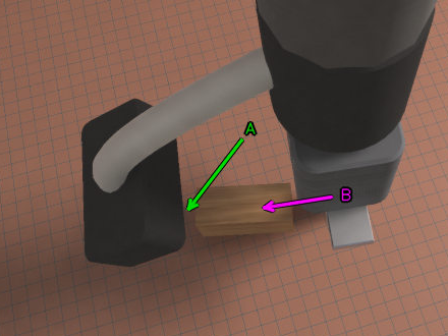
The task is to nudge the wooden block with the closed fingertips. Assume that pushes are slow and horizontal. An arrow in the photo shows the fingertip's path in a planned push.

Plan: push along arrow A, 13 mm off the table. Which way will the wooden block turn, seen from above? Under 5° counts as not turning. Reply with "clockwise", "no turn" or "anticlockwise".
anticlockwise
